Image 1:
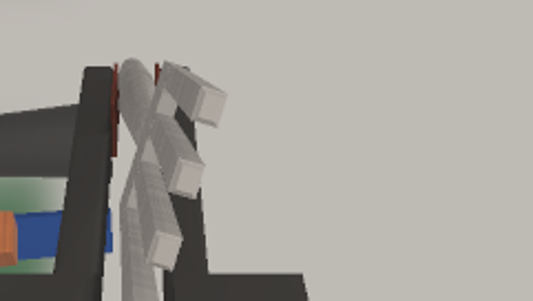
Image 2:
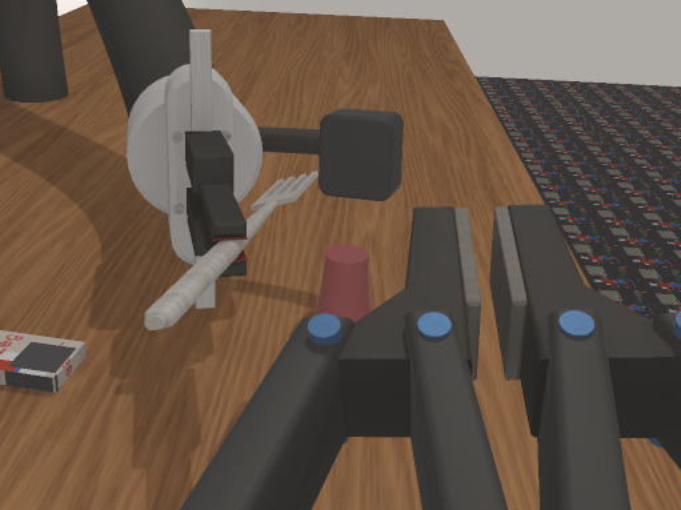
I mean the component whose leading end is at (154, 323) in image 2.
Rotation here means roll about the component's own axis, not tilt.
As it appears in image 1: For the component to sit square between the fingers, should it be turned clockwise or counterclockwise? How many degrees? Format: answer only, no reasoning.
Counterclockwise, 17°
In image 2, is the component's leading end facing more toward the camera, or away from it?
Toward
